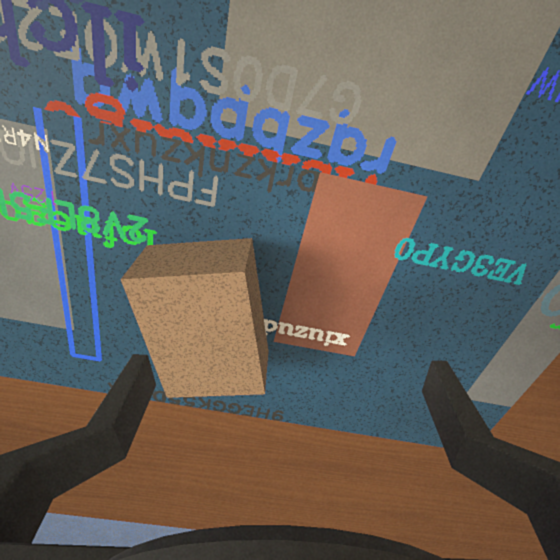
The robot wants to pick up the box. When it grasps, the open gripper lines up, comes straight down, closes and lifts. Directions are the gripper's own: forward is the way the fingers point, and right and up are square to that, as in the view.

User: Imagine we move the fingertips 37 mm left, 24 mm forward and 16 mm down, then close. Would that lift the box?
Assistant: No.
